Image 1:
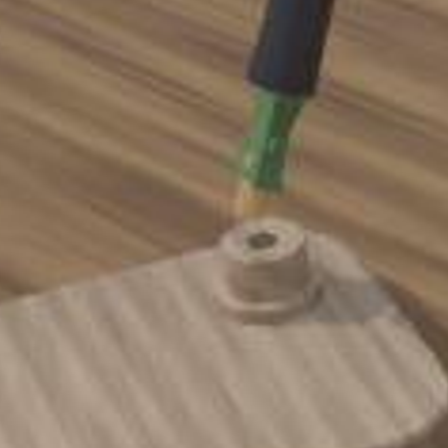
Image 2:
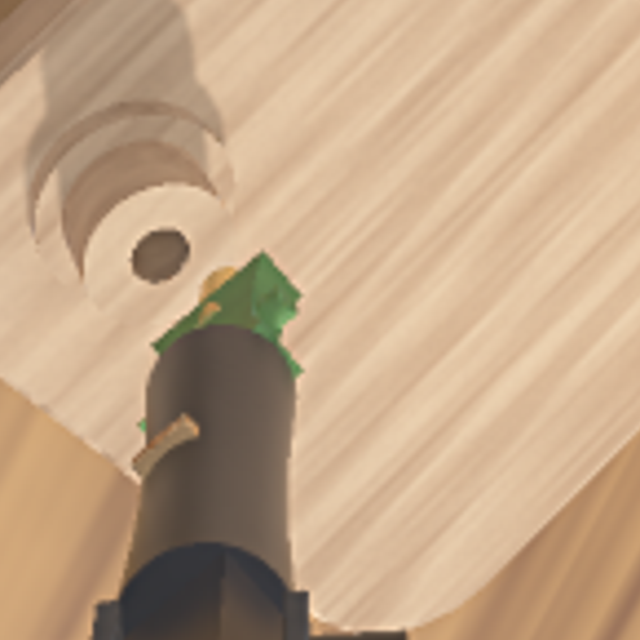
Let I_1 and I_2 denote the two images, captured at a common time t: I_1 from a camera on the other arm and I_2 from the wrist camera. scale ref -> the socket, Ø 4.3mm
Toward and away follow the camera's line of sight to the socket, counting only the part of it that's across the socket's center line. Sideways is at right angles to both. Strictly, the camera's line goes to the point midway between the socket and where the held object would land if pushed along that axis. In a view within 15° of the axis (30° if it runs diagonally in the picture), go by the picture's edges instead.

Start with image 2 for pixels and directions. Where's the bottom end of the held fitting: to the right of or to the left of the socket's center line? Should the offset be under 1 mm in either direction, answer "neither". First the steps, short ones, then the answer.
Tip at (228, 291), socket at (160, 255)
Gap along the axis ≈ 5.6 mm
Pushed straight in, it lands at (205, 248)
Its miss has a component of 42.9 px to the right
Scale that way ≈ 14.24 px/mm
Offset = 42.9 / 14.24 = 3.0 mm
Answer: right
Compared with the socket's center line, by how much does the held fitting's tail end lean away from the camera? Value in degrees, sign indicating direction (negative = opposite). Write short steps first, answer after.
Tip at (228, 291)
30 mm back along its center line: (215, 486)
If it were straight, that would be at (385, 578)
The difference has a component of 137.1 px nearer to the camera
At about 13.41 px/mm, that's 137.1 / 13.41 = 10.2 mm
Its tail end leans asin(10.2 / 30) = 20° that way, so its tip points further from the camera
Answer: -20
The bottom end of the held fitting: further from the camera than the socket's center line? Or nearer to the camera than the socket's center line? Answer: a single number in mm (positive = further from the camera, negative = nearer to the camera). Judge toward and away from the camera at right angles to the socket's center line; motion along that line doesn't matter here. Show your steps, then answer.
Image 2: tip at (228, 291), socket at (160, 255)
Image 1: tip at (247, 216), socket at (262, 240)
Let g be the gap along the axis, d the offset away from image 2's camera, and s the offset to the right in image 2
s ≈ 3.0 mm
In image 2 it looks 4.4 mm out along the axis: 0.59 g + 0.81 d - 0.01 s = 4.4
In image 1 it looks 3.4 mm out along the axis: 0.86 g + 0.03 d - 0.5 s = 3.4
Solving: g = 5.7 mm, d = 1.4 mm
Answer: 1.4
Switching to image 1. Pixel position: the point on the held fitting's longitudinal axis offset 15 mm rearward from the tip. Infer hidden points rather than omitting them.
(274, 108)
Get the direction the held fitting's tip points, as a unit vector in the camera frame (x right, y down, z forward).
[-0.28, 0.93, 0.24]
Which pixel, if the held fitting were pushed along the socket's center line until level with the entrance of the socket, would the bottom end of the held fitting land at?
(252, 252)
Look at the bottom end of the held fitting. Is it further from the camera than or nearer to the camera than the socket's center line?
nearer
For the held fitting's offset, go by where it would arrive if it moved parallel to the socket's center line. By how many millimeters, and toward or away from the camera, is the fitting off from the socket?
2.9 mm toward the camera.
